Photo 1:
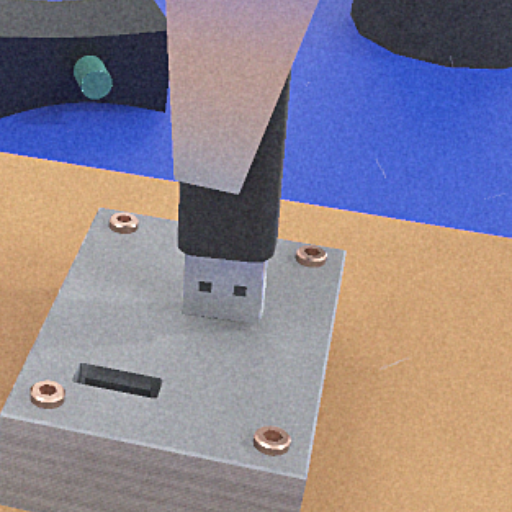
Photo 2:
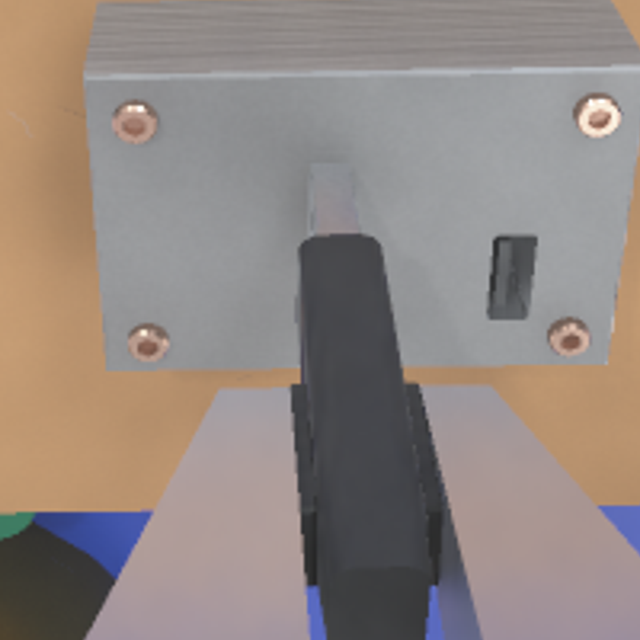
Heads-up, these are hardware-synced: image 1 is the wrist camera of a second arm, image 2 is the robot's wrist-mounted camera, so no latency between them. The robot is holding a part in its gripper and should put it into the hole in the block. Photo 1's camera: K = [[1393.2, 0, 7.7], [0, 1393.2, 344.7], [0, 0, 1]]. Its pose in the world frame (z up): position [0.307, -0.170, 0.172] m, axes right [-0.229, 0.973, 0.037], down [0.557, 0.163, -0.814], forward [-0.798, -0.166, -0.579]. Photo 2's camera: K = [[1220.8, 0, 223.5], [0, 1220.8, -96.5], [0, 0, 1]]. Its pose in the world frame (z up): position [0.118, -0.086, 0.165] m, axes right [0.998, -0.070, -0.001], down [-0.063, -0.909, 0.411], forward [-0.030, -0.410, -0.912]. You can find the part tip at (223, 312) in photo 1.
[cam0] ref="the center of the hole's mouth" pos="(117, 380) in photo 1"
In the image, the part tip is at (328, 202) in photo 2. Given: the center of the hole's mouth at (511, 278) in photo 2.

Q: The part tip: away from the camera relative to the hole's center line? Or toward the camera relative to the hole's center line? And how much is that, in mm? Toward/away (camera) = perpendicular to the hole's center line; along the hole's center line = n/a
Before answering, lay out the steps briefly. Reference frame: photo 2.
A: Photo 2: tip at (328, 202), hole at (511, 278)
Photo 1: tip at (223, 312), hole at (117, 380)
Let g be the gap along the axis, d the offset away from photo 2's camera, and s the offset to the right in photo 2
s ≈ -18.7 mm
In photo 2 it looks -12.7 mm out along the axis: 0.68 g + 0.73 d + 0.07 s = -12.7
In photo 1 it looks 15.1 mm across the axis (right is positive): -1.0 d + 0.06 s = 15.1
Solving: g = 0.7 mm, d = -16.2 mm
Answer: Toward, 16.2 mm
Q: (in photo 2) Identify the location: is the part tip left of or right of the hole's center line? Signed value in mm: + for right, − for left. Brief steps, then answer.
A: Tip at (328, 202), hole at (511, 278)
Gap along the axis ≈ 0.6 mm
Pushed straight in, it lands at (328, 199)
Its miss has a component of 161.9 px left
Scale that way ≈ 8.67 px/mm
Offset = 161.9 / 8.67 = 18.7 mm
Answer: -18.7
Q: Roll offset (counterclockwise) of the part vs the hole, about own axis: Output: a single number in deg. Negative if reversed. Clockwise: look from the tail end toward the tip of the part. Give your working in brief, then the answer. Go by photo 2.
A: Across its tip, its midline runs from (308, 203) to (348, 202)
Matched to the hole, that would run from (308, 203) to (348, 202)
So it's rolled about 0°
Answer: 0
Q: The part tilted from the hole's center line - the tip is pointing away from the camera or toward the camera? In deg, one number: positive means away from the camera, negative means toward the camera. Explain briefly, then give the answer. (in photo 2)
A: If it were straight, the part would be seen about 38° from end-on
It's seen about 43° from end-on
Its tail end leans 43 - 38 = 5° away from the camera, so its tip points toward the camera
Answer: -5
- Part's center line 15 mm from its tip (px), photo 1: (228, 228)
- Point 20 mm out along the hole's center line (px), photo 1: (129, 263)
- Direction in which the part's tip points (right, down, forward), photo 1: [0.04, 0.82, 0.57]
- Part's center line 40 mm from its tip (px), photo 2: (368, 529)
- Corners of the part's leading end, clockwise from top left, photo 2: (309, 162), (350, 161), (346, 241), (308, 242)
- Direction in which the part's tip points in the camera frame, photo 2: [-0.01, -0.48, 0.88]
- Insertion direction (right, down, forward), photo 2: [0.00, -0.41, 0.91]
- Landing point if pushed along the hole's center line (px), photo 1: (222, 315)
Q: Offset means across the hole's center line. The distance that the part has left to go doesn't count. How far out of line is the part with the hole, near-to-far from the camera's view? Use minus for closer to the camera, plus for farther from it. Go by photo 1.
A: +20.3 mm
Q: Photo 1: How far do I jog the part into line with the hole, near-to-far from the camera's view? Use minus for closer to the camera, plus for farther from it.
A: -20.3 mm
